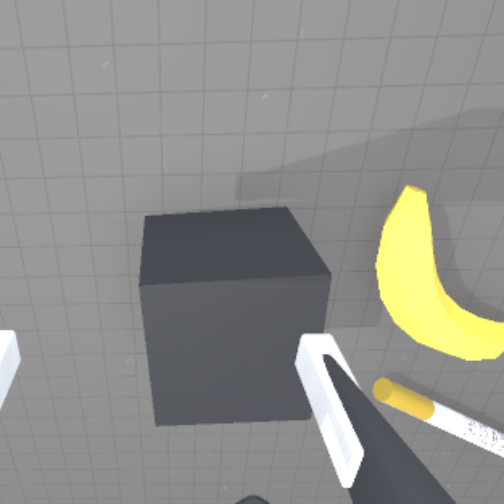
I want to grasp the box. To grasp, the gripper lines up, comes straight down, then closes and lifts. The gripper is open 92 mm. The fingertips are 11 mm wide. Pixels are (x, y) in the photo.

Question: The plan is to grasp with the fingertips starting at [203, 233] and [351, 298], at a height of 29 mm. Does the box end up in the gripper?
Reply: No.
